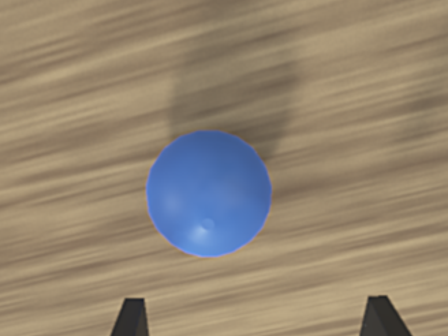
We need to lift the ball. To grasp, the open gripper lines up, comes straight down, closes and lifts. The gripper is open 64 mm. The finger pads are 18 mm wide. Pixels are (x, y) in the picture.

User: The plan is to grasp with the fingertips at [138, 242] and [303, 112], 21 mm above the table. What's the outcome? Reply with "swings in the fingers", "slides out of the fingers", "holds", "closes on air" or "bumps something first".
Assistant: holds
